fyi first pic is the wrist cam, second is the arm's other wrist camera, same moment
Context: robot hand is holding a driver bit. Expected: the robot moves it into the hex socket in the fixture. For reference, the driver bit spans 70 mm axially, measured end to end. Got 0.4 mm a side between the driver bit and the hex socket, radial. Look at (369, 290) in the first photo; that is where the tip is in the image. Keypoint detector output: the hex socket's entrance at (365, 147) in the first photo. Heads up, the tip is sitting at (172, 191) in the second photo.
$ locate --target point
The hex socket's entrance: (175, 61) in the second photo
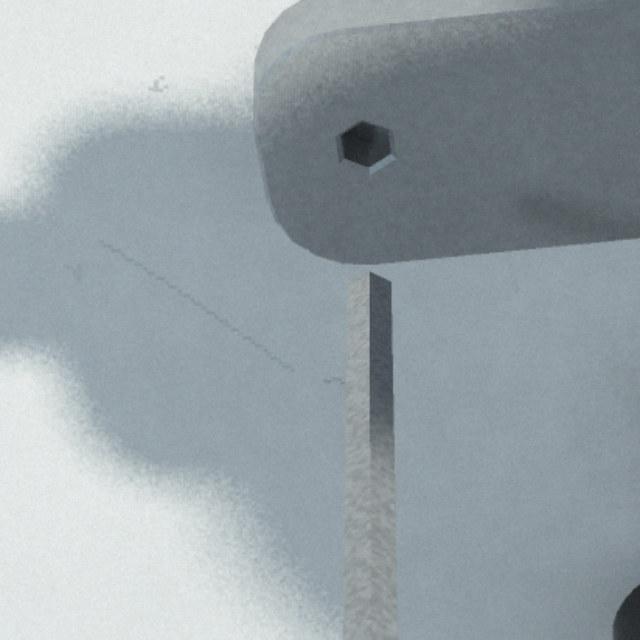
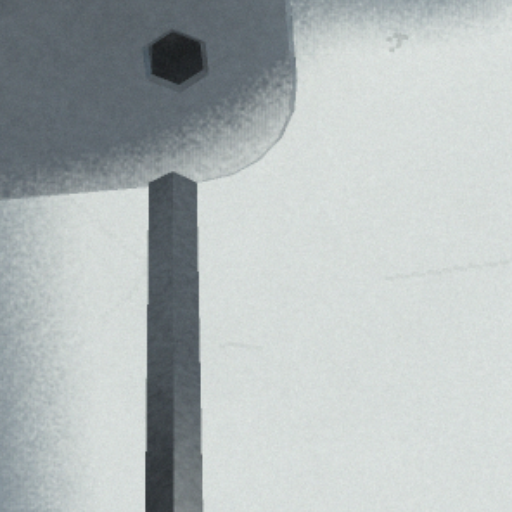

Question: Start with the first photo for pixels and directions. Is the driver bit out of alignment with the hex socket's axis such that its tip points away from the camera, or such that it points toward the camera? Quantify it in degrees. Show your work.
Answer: If it were straight, the driver bit would be seen about 39° from end-on
It's seen about 35° from end-on
Its tail end leans 39 - 35 = 4° toward the camera, so its tip points away from the camera
Final answer: away, 4 deg
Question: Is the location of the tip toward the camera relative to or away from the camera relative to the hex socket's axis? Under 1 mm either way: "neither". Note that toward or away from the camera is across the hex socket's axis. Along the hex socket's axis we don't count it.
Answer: neither
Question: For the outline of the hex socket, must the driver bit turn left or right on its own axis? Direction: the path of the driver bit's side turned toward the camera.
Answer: left
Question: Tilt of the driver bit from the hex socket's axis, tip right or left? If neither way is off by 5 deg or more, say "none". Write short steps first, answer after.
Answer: Tip at (369, 290)
30 mm back along its center line: (370, 548)
If it were straight, that would be at (377, 569)
The difference has a component of 6.1 px left
At about 14.94 px/mm, that's 6.1 / 14.94 = 0.4 mm
Its tail end leans asin(0.4 / 30) = 1° that way, so its tip points right
Final answer: none
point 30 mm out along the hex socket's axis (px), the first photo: (372, 375)
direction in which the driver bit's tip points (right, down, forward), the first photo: [-0.02, -0.63, 0.77]
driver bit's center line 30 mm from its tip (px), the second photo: (173, 479)
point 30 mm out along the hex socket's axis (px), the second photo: (170, 271)
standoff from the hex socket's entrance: 19.8 mm
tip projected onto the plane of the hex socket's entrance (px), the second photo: (176, 61)
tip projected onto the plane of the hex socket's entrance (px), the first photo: (365, 147)
